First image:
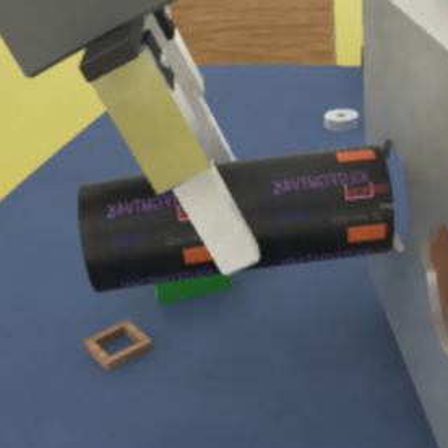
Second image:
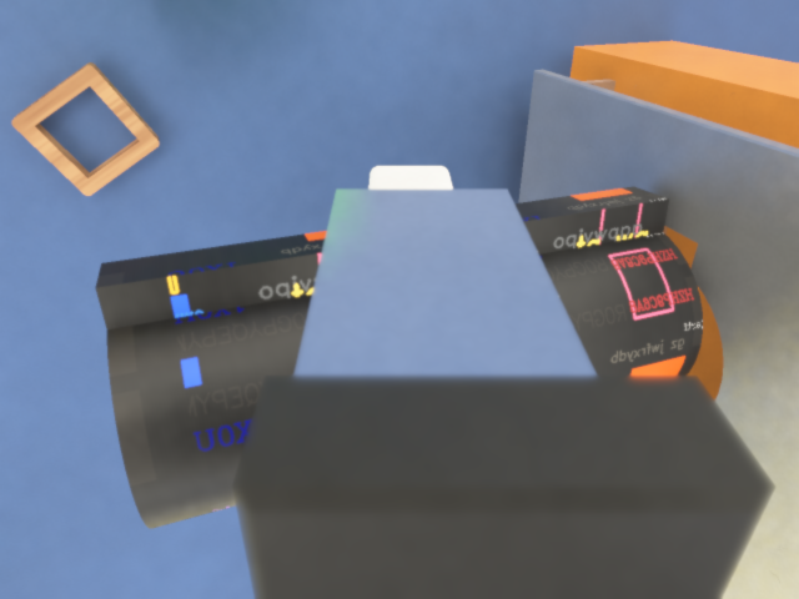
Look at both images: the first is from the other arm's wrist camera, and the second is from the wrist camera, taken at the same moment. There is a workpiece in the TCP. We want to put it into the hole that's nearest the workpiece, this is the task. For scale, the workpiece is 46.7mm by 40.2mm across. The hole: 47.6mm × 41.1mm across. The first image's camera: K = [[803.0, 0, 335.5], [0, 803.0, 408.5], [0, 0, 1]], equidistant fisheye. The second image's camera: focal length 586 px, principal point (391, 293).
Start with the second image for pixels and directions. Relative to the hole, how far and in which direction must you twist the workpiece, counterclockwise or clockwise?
Twist it 5.0° clockwise.
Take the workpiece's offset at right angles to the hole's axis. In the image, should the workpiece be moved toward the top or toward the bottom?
Bottom
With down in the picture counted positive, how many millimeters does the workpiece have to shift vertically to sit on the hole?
8.4 mm
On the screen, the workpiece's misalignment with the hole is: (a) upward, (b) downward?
(a) upward
